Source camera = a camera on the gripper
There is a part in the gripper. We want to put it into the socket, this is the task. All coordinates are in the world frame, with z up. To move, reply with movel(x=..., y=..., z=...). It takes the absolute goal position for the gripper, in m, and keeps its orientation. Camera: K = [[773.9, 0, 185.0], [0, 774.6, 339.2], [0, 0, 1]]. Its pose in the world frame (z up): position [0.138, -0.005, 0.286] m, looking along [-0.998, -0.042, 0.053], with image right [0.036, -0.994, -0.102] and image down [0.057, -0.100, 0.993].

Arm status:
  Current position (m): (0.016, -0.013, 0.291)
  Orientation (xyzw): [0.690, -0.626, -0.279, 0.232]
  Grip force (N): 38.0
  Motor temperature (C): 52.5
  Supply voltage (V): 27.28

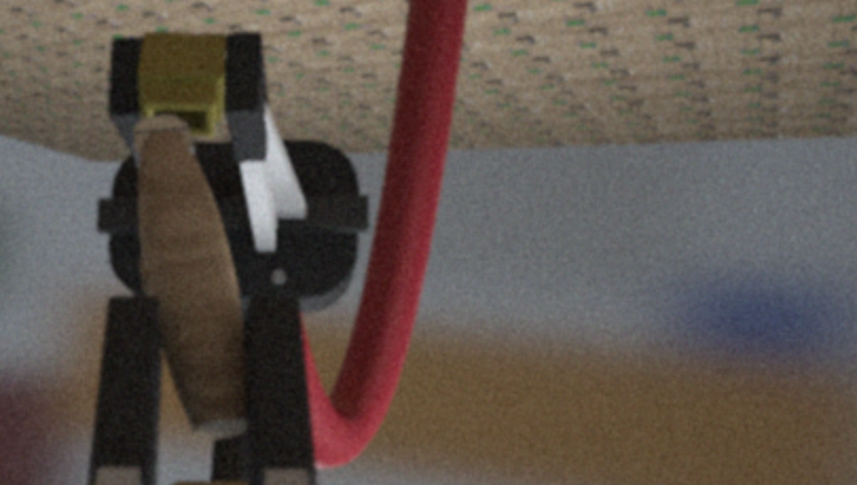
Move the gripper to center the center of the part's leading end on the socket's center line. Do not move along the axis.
movel(x=0.012, y=-0.017, z=0.294)

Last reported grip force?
38.0 N

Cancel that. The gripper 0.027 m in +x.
movel(x=0.043, y=-0.013, z=0.291)
